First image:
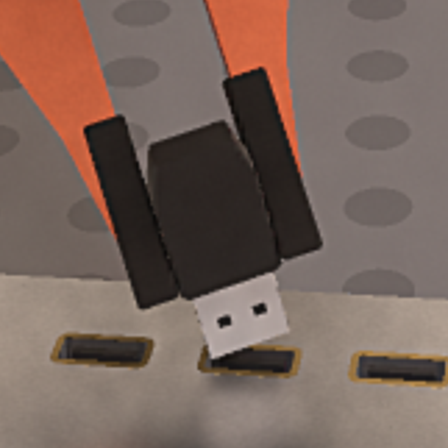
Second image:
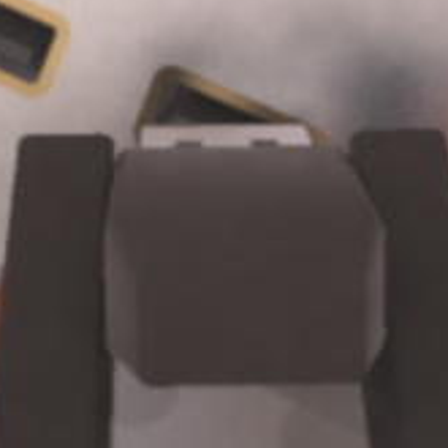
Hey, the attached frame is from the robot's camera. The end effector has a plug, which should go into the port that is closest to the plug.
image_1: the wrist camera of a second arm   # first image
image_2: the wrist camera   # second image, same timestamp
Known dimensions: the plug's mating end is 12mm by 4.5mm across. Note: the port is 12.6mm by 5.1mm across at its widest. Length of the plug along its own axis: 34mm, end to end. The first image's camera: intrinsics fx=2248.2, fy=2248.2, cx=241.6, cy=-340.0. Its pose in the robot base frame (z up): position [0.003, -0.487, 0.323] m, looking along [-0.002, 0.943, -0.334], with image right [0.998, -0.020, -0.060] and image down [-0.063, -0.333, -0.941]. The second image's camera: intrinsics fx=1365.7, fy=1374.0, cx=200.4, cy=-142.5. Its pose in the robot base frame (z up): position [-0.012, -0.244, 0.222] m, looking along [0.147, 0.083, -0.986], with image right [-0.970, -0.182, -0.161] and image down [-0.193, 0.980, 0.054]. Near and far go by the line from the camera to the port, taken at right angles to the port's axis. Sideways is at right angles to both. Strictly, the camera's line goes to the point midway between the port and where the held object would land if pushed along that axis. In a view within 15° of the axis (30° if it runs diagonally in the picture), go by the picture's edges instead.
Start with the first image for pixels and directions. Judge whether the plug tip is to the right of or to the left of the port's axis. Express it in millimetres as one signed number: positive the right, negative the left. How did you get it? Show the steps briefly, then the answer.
Tip at [248, 336], port at [249, 359]
Gap along the axis ≈ 3.7 mm
Pushed straight in, it lands at [249, 358]
Its miss has a component of 0.3 px to the left
Scale that way ≈ 6.95 px/mm
Offset = 0.3 / 6.95 = 0.0 mm
Answer: 0.0
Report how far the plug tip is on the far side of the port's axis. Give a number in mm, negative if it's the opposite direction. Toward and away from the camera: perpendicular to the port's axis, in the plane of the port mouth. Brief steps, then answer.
The first image: tip at [248, 336], port at [249, 359]
The second image: tip at [223, 155], port at [230, 139]
Let g be the gap along the axis, d the offset away from the first image's camera, and s the offset to the right in the first image
s ≈ 0.0 mm
In the first image it looks 3.1 mm out along the axis: 0.8 g + 0.6 d = 3.1
In the second image it looks 1.3 mm out along the axis: 0.29 g + 0.91 d + 0.3 s = 1.3
Solving: g = 3.7 mm, d = 0.3 mm
Answer: 0.3
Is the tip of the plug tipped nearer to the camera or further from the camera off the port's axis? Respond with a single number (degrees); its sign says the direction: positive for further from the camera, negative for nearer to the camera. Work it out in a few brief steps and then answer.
If it were straight, the plug would be seen about 54° from end-on
It's seen about 51° from end-on
Its tail end leans 54 - 51 = 3° nearer to the camera, so its tip points further from the camera
Answer: 3
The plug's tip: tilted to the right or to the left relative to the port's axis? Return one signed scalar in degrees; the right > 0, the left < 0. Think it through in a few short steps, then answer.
Tip at [248, 336]
30 mm back along its center line: [197, 168]
If it were straight, that would be at [235, 155]
The difference has a component of 38.3 px to the left
At about 7.21 px/mm, that's 38.3 / 7.21 = 5.3 mm
Its tail end leans asin(5.3 / 30) = 10° that way, so its tip points to the right
Answer: 10
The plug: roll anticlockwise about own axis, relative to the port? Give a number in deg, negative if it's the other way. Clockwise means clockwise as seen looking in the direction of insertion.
23
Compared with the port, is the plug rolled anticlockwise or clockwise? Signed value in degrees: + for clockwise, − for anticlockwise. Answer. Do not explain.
-23
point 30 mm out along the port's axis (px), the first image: [237, 179]
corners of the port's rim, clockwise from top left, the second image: [168, 76], [319, 143], [294, 203], [144, 135]
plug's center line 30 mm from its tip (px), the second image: [247, 297]
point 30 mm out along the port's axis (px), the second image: [154, 279]
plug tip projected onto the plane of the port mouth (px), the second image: [230, 142]
